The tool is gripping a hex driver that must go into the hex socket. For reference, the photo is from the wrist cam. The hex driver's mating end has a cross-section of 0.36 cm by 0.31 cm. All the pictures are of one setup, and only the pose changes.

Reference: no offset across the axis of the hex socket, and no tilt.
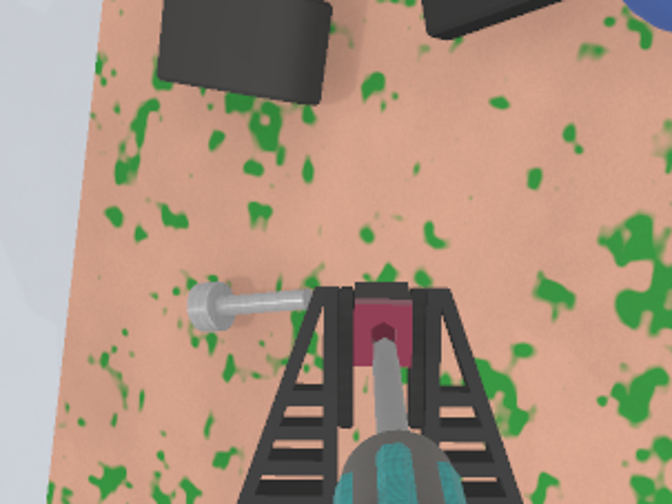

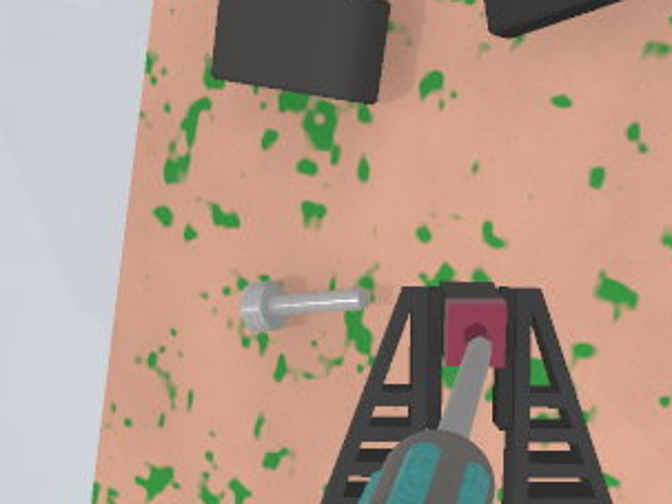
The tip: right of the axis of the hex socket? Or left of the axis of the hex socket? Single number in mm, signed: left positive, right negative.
0.2
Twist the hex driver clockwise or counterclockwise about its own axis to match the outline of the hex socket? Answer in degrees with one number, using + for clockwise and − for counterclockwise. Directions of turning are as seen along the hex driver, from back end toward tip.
0

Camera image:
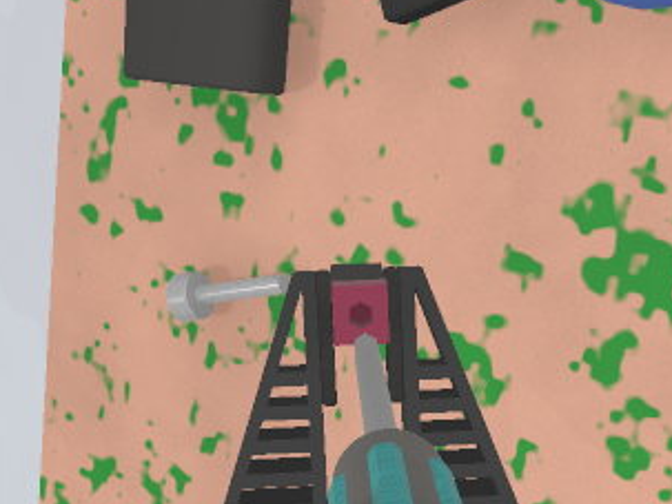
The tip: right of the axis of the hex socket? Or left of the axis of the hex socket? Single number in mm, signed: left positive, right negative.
0.0
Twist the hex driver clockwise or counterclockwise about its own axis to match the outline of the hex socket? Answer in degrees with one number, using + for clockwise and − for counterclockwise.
0

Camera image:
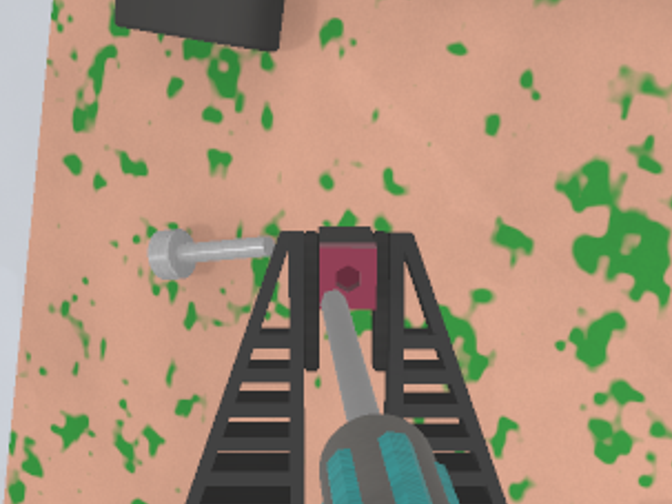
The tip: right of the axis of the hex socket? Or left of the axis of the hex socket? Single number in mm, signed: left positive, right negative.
2.5
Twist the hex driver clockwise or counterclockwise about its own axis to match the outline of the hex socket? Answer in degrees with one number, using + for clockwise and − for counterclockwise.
-17

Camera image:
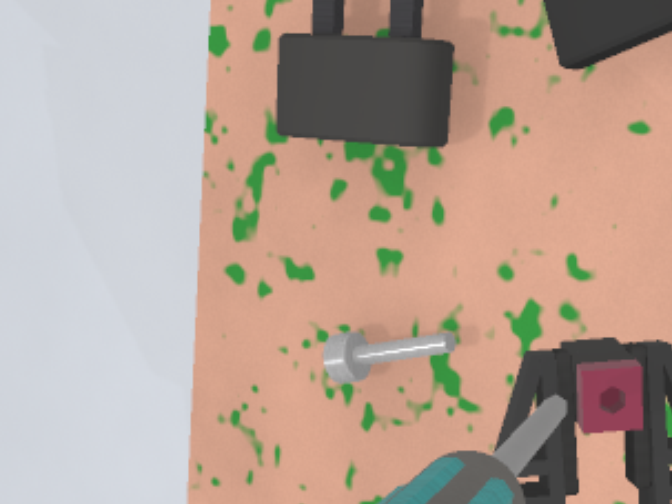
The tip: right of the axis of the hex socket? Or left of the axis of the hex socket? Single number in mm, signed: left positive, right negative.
8.6
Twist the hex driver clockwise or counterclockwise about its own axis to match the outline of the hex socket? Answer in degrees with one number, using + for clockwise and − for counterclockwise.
-5

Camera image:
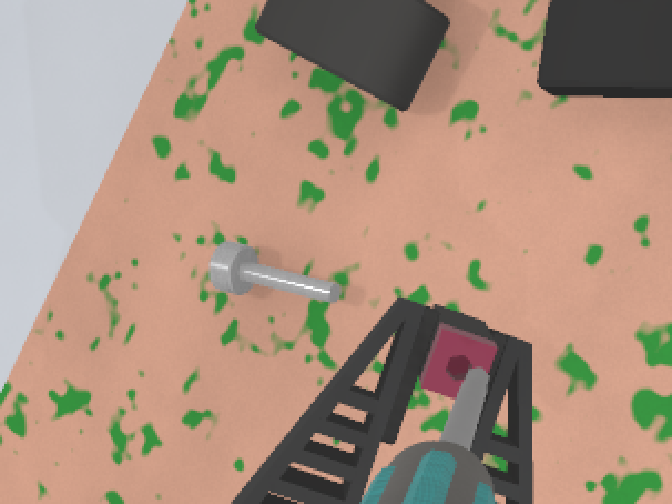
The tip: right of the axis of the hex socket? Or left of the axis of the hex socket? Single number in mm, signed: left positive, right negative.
-2.0
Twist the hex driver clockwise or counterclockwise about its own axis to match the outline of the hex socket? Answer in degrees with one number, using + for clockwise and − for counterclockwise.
3

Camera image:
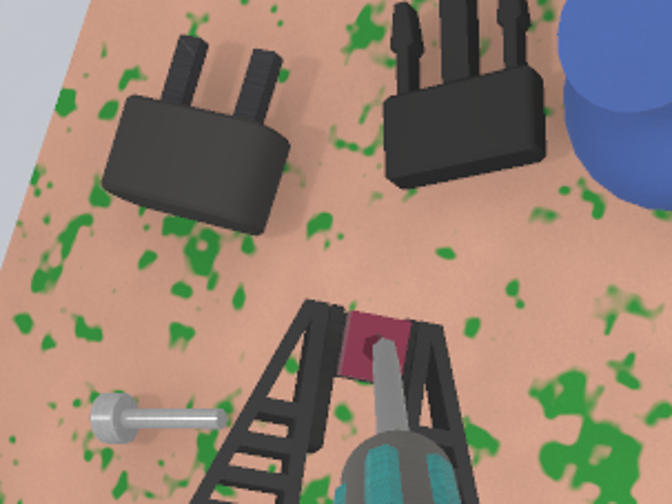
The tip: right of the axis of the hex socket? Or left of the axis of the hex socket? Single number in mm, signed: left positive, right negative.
-0.9
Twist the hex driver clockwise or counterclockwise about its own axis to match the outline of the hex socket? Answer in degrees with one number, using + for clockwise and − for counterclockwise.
23
